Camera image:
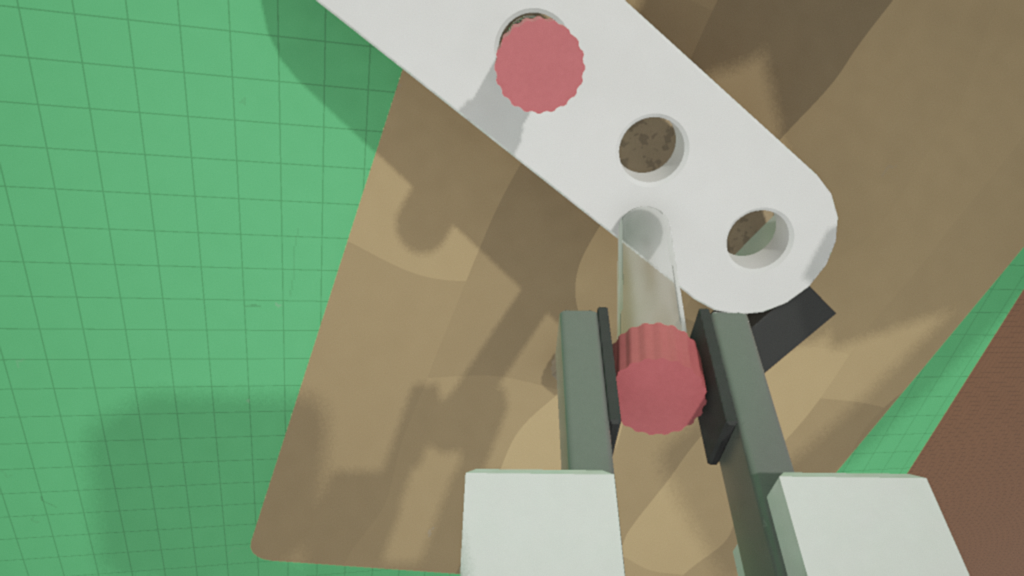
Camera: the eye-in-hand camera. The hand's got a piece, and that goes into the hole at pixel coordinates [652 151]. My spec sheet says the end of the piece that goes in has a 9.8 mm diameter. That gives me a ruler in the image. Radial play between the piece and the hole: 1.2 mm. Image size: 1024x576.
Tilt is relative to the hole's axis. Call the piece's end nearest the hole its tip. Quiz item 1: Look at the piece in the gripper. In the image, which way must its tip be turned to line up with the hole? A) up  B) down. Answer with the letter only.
B
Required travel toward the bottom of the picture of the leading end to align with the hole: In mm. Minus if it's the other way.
-14.5
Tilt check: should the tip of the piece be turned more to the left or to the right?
left
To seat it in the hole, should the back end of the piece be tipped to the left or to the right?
right
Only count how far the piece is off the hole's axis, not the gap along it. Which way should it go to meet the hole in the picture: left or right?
Right
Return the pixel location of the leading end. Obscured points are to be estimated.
[643, 228]
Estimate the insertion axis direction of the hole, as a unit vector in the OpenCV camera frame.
[0.00, -0.40, 0.92]
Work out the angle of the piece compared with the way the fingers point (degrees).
19°
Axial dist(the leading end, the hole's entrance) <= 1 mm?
Yes
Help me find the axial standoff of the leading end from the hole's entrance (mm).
0.9 mm
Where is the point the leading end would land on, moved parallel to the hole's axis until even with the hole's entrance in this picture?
[643, 226]
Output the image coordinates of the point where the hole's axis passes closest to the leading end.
[653, 152]
